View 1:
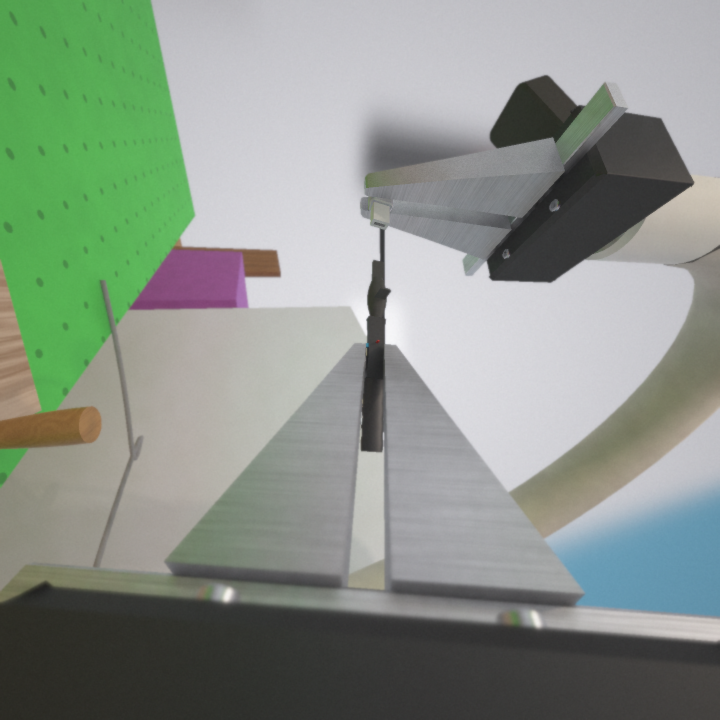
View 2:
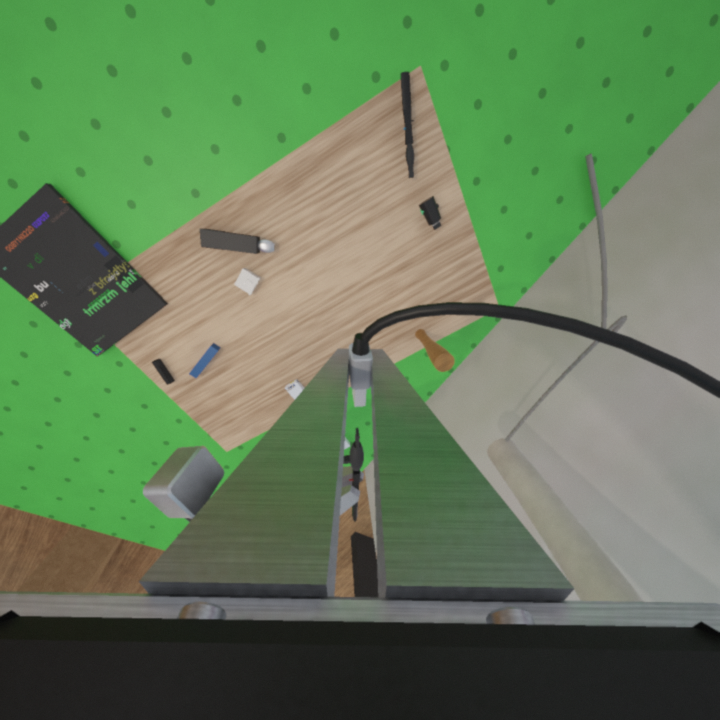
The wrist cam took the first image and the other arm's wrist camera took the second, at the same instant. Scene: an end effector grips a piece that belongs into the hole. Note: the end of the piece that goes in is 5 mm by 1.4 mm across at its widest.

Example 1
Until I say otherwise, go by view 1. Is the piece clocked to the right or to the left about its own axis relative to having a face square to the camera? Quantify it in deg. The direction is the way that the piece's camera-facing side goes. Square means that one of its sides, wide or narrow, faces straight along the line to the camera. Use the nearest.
Unclear from this view: somewhere between 4 degrees right and 33 degrees right. I'd look again from closer, or from another side.
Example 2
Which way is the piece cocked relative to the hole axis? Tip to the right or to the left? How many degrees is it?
0 degrees
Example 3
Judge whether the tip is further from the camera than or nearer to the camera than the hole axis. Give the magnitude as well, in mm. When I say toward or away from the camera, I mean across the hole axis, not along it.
0.0 mm
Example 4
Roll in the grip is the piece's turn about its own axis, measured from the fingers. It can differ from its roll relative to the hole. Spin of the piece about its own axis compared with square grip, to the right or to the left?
Right
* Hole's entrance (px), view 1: [379, 224]
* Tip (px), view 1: [378, 261]
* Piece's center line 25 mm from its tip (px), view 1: [376, 312]
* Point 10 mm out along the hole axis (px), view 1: [379, 242]
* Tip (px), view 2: [357, 431]
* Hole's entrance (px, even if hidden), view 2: [358, 399]
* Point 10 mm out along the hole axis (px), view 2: [358, 415]
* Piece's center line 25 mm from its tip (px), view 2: [356, 464]
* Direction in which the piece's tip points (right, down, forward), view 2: [0.03, -0.80, -0.60]
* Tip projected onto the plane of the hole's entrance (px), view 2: [358, 399]
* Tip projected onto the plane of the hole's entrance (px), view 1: [379, 224]
